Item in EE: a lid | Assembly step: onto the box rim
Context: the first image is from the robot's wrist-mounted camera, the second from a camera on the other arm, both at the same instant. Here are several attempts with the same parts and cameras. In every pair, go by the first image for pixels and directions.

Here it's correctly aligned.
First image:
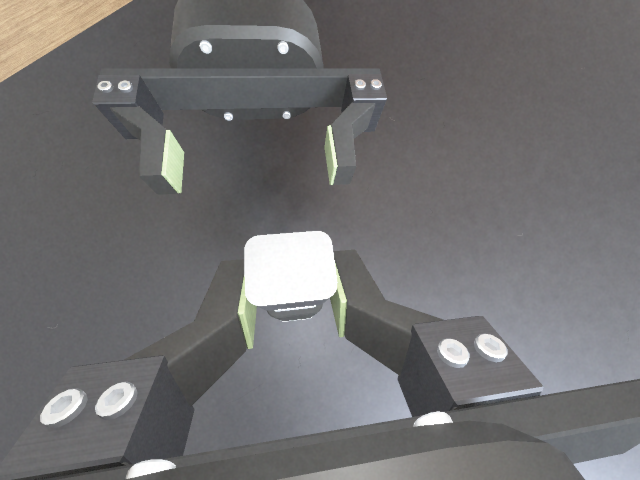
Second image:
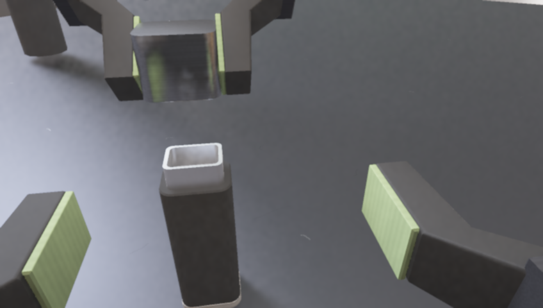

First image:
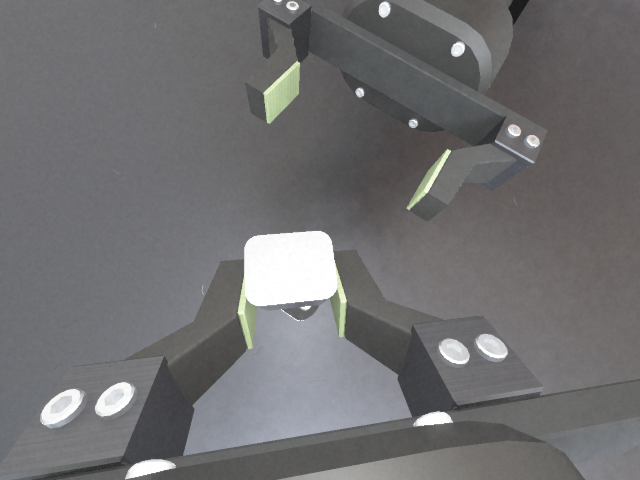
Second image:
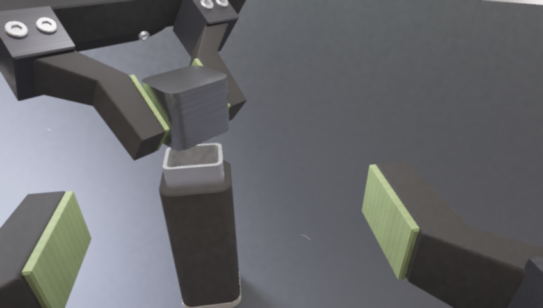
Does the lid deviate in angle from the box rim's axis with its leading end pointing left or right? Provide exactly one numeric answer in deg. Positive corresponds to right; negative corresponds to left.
1

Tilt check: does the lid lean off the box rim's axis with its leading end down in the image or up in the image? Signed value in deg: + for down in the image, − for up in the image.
0

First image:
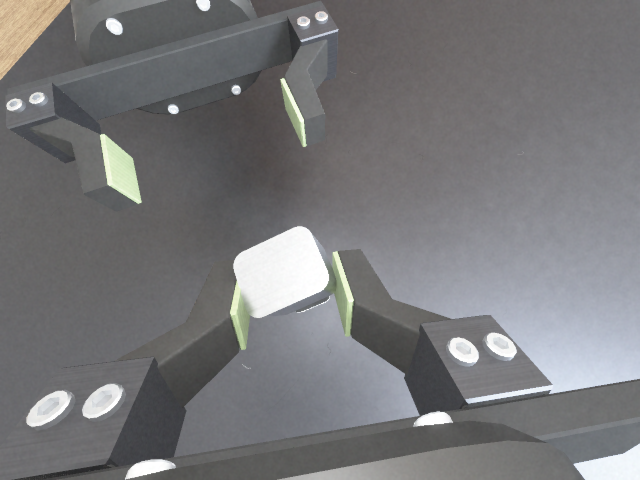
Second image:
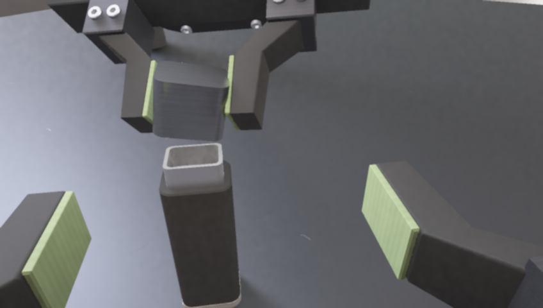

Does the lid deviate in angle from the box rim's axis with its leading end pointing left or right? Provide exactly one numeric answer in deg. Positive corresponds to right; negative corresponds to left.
10

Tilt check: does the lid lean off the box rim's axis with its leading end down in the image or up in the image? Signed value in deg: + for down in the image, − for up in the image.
-2
